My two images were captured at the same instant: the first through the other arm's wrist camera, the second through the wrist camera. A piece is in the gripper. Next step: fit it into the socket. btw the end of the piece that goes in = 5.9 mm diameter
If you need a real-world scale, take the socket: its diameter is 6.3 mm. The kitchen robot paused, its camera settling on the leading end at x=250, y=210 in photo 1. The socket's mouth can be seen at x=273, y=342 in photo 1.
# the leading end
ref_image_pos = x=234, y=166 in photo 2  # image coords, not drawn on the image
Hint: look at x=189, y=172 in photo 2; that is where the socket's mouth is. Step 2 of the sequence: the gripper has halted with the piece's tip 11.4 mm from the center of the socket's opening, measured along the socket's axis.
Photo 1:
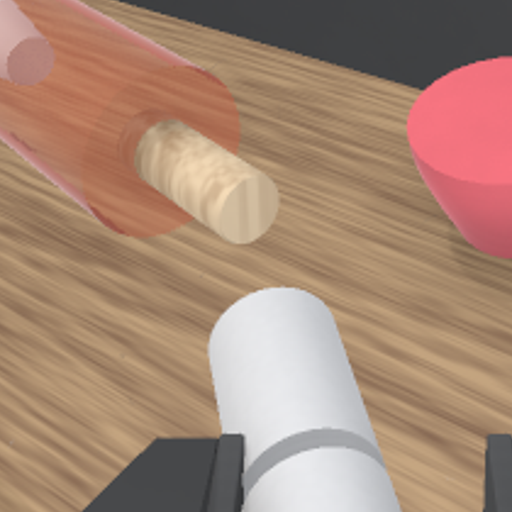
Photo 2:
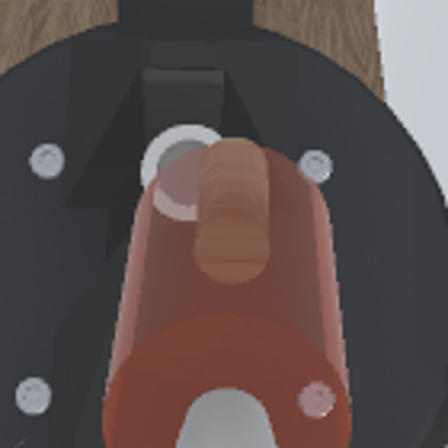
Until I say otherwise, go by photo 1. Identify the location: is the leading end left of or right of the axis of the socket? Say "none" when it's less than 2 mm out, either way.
none
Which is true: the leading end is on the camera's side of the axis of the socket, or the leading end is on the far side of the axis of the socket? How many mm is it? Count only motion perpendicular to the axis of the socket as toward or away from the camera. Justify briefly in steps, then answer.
Leading end at x=250, y=210, socket at x=273, y=342
Gap along the axis ≈ 11.4 mm
Pushed straight in, it lands at x=274, y=295
Its miss has a component of 44.6 px towards the camera
Scale that way ≈ 11.89 px/mm
Offset = 44.6 / 11.89 = 3.8 mm
Answer: camera's side, 3.8 mm
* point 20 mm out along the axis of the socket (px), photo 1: x=234, y=197
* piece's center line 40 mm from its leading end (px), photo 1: x=31, y=62
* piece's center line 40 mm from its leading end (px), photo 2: x=227, y=423
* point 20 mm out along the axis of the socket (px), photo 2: x=190, y=163
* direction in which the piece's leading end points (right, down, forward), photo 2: [0.00, -0.32, 0.95]
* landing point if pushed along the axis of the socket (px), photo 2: x=230, y=171
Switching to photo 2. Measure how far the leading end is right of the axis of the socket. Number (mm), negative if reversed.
3.9
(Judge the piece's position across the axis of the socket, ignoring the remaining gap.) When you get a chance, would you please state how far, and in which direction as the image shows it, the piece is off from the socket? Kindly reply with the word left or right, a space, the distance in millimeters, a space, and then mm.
right 3.9 mm
